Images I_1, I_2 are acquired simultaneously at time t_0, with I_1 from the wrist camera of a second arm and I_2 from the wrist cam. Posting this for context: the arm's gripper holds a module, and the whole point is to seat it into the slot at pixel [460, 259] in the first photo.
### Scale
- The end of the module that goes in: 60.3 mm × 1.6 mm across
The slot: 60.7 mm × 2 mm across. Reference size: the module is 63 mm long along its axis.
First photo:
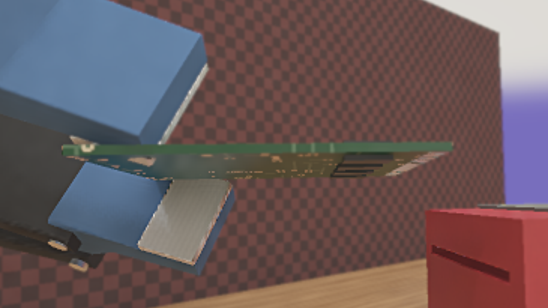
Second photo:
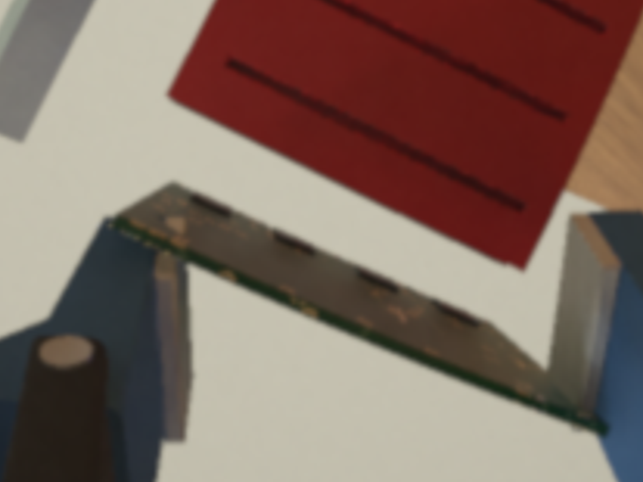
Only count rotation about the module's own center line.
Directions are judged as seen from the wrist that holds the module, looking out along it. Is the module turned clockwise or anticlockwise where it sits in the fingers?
Clockwise
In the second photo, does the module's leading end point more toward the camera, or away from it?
Away
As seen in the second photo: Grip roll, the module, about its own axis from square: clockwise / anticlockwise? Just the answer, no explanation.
Clockwise
